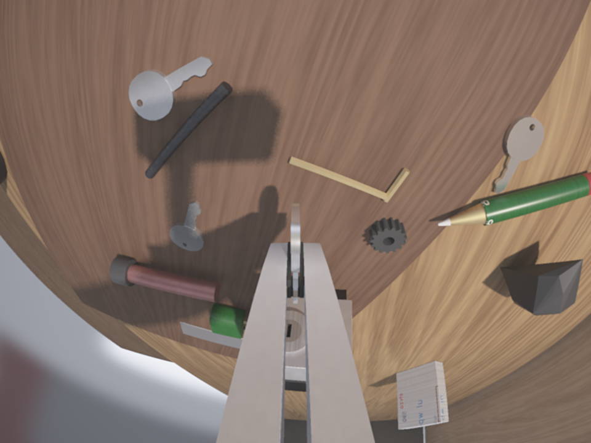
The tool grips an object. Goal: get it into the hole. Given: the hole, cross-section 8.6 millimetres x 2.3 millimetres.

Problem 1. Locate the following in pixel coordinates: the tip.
(295, 301)
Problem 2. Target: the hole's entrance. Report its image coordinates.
(289, 330)
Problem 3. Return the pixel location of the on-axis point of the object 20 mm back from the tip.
(295, 269)
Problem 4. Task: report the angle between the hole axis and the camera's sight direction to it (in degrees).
23
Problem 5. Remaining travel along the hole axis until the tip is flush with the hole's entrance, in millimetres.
35 mm
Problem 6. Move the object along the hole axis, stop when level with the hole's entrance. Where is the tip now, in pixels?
(296, 330)
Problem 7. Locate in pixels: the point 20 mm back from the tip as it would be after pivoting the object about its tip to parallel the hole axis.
(294, 277)
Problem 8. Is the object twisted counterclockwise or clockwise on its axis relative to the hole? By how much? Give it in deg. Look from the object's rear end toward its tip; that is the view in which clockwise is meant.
6° counterclockwise
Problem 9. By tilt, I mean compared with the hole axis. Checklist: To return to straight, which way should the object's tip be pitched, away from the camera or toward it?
The tip should be pitched 11° away from the camera.
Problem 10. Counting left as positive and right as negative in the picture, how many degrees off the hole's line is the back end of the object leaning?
-2°
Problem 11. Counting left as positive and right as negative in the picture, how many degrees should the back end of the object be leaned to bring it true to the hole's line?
2°
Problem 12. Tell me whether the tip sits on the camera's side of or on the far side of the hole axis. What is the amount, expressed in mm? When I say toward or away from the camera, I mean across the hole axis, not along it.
0 mm
